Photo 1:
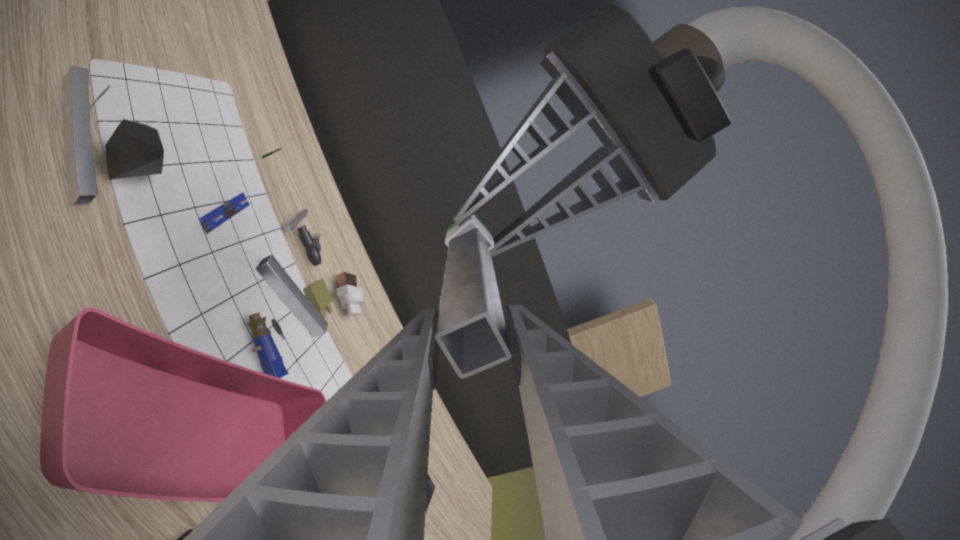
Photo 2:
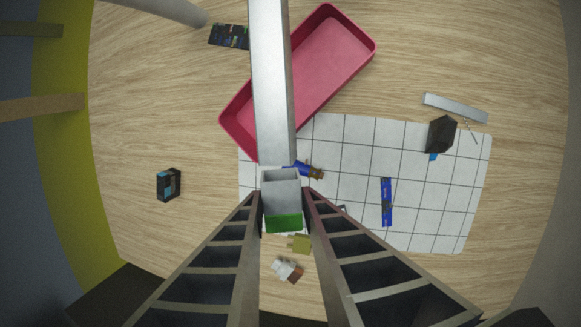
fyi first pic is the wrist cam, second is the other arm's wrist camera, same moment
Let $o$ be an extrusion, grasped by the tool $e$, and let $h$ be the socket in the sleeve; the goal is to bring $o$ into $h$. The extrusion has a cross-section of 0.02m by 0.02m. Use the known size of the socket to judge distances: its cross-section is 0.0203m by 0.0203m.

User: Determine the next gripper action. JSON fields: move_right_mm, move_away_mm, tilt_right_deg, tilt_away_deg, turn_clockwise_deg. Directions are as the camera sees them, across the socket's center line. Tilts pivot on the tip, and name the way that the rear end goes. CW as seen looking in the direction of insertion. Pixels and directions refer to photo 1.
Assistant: {"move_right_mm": -0.1, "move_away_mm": 0.0, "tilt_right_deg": 0, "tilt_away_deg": 0, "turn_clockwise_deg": -14}
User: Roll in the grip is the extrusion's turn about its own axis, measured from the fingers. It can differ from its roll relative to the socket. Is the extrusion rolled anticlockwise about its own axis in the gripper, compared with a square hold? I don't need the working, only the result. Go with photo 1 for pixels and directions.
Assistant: Yes
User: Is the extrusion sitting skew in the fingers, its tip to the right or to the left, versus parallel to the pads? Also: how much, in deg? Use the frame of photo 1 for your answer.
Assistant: 0.3 degrees right
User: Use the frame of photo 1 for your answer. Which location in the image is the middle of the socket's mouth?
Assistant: (469, 243)
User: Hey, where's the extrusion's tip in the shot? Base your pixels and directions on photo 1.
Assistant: (469, 247)
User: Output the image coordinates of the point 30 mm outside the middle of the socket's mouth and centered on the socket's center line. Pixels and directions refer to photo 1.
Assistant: (470, 257)
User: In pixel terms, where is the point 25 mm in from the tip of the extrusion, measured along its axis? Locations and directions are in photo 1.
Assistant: (470, 259)
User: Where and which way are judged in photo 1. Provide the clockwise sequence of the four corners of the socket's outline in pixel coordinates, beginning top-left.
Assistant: (447, 242), (471, 222), (491, 245), (467, 265)
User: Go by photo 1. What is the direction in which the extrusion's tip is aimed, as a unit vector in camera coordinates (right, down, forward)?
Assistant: [-0.04, -0.32, 0.95]
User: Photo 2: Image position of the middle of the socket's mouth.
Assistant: (279, 174)
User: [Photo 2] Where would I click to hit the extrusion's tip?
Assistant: (278, 160)
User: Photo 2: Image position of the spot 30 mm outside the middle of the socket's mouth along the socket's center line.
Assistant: (276, 125)
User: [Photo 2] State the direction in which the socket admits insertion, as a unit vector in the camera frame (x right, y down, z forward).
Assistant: [0.06, 0.96, 0.28]
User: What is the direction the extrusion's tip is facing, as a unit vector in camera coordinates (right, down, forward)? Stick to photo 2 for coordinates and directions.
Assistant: [0.06, 0.96, 0.28]
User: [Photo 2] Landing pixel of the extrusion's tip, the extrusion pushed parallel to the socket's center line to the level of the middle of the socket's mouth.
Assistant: (279, 174)
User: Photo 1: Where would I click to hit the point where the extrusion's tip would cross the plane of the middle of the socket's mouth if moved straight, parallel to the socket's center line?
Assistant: (469, 243)
